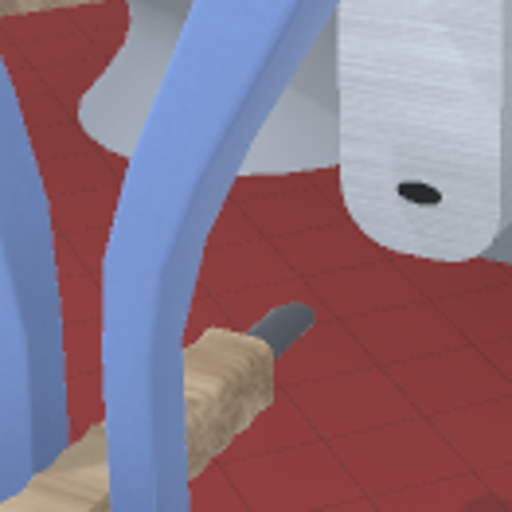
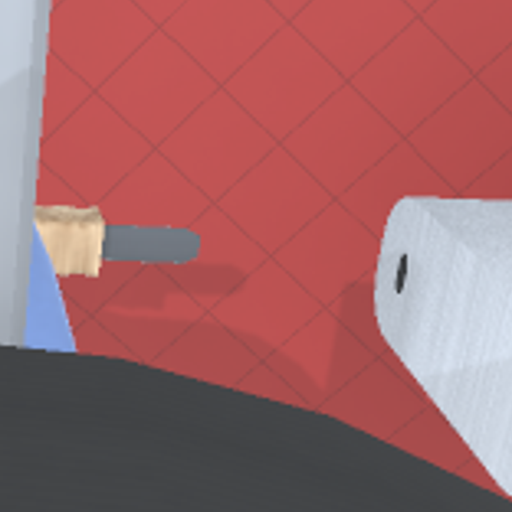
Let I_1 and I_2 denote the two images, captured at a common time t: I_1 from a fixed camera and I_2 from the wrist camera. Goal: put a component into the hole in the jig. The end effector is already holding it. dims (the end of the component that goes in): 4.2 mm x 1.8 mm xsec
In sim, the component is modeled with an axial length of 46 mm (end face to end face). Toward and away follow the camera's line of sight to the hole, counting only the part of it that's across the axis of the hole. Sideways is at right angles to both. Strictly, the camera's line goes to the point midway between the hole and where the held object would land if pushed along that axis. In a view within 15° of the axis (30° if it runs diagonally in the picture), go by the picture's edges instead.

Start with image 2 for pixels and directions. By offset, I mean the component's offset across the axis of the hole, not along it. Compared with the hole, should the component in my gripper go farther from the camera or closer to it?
It should go closer to the camera.
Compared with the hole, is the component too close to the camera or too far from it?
Too far
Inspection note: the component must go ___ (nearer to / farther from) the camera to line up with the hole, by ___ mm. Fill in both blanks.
Nearer to, 1.5 mm
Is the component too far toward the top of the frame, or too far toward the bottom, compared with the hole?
Too far toward the top
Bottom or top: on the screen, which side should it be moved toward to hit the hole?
bottom
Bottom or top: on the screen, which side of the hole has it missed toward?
top
